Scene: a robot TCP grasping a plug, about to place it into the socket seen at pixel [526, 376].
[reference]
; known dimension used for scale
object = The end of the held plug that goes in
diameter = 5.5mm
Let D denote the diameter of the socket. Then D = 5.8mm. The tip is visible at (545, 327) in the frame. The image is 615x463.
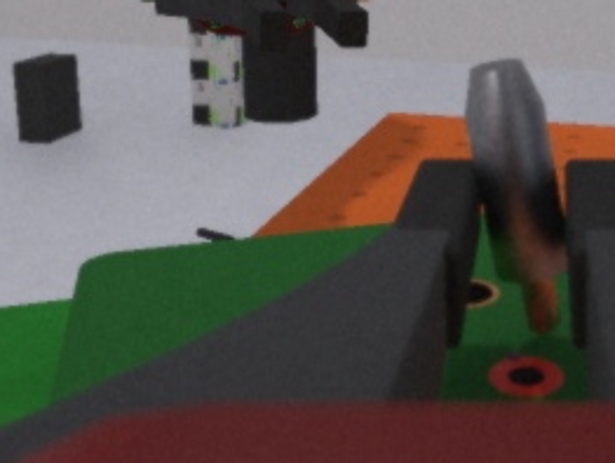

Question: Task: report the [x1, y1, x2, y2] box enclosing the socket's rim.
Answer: [507, 366, 545, 386]

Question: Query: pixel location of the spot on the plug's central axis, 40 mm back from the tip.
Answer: (500, 91)

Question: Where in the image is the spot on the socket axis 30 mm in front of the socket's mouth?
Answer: (533, 186)

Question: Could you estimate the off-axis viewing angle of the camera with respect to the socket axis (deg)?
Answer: 60°

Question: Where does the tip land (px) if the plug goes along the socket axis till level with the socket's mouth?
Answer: (544, 339)

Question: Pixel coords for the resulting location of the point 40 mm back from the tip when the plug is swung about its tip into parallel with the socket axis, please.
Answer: (555, 87)

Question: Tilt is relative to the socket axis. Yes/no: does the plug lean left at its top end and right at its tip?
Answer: yes

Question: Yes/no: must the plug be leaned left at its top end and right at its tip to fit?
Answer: no

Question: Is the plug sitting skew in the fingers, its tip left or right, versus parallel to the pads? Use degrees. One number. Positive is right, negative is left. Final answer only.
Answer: +10

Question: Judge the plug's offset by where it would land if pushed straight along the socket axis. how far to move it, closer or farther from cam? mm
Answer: closer, 11.5 mm

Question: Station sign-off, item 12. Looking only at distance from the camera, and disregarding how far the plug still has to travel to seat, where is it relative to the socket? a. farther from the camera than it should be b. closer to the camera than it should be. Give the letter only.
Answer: a
